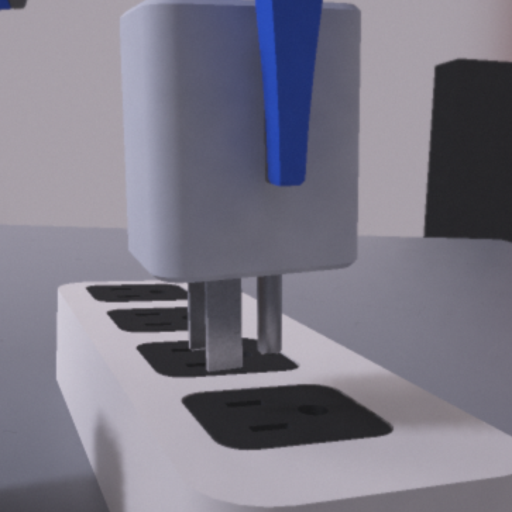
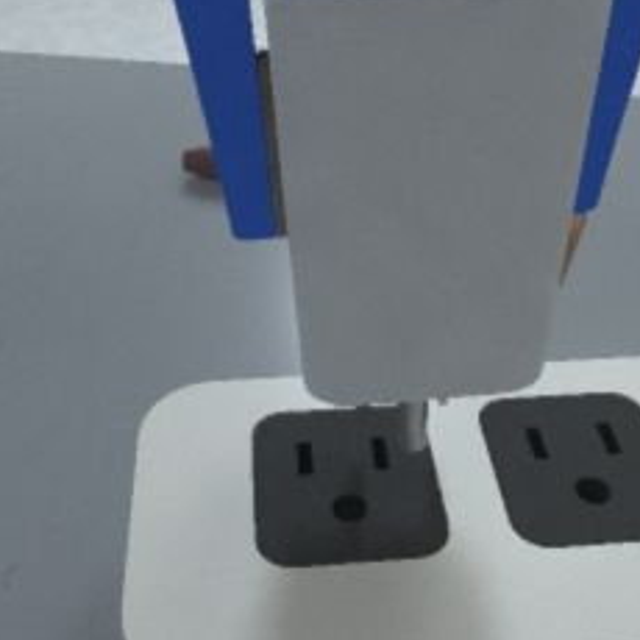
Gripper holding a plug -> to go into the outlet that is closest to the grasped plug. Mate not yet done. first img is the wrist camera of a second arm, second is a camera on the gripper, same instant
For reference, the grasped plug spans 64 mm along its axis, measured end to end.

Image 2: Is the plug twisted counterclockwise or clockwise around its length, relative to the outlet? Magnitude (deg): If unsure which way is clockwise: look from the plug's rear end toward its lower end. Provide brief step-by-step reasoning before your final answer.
Across its lower end, its midline runs from [362, 422] to [450, 414]
Matched to the outlet, that would run from [362, 422] to [449, 413]
So it's rolled about 2° clockwise
=> Clockwise, 2°
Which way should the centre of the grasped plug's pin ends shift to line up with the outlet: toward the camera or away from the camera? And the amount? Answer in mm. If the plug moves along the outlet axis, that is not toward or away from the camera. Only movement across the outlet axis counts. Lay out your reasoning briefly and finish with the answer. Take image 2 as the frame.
Image 2: lower end at [406, 418], outlet at [345, 479]
Image 1: lower end at [240, 355], outlet at [283, 412]
Let g be the gap along the axis, d the offset away from image 2's camera, and s the offset to the right in image 2
s ≈ 9.0 mm
In image 2 it looks 10.1 mm out along the axis: 0.63 g + 0.77 d - 0.04 s = 10.1
In image 1 it looks 10.1 mm out along the axis: 0.95 g - 0.07 d + 0.32 s = 10.1
Solving: g = 8.1 mm, d = 6.9 mm
=> Toward, 6.9 mm
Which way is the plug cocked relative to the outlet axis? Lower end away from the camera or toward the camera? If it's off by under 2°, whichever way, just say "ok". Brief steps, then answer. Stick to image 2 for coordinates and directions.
Lower end at [406, 418]
50 mm back along its center line: [413, 87]
If it were straight, that would be at [444, 99]
The difference has a component of 12.9 px away from the camera
At about 3.96 px/mm, that's 12.9 / 3.96 = 3.3 mm
Its rear end leans asin(3.3 / 50) = 4° that way, so its lower end points toward the camera
=> Toward
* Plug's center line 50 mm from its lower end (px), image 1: [237, 88]
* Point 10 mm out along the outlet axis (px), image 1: [286, 358]
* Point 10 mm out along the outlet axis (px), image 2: [347, 437]
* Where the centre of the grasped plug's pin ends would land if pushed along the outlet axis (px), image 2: [402, 452]
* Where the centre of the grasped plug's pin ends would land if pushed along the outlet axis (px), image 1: [238, 397]
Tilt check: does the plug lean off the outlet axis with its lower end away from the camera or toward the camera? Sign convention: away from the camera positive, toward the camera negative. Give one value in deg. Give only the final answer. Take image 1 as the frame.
5
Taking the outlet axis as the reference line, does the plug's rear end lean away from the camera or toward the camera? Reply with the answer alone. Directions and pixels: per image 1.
Toward
